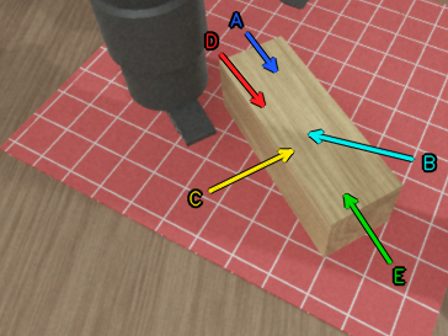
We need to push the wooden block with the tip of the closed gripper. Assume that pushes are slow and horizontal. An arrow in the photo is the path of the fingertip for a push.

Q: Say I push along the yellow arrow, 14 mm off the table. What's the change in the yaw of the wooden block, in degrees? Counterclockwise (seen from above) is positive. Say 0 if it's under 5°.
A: 0

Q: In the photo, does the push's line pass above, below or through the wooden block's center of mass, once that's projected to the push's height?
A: Through it

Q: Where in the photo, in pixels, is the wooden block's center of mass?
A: (301, 139)

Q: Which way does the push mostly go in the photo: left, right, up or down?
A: right

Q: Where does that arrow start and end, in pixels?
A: From (210, 190) to (291, 151)
